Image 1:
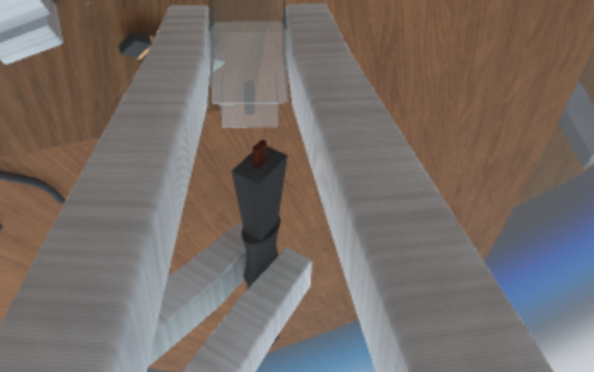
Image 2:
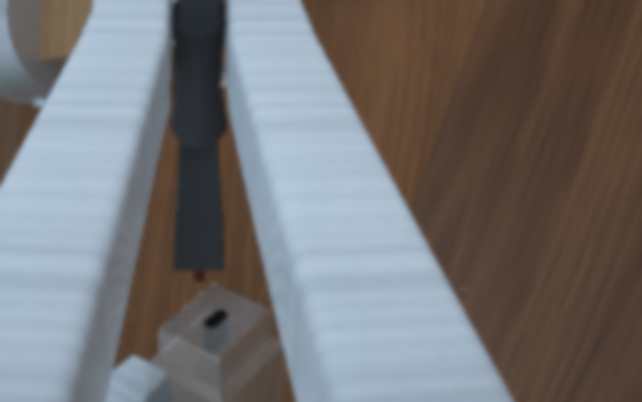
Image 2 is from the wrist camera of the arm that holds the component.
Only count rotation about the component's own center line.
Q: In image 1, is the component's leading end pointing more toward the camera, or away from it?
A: Toward
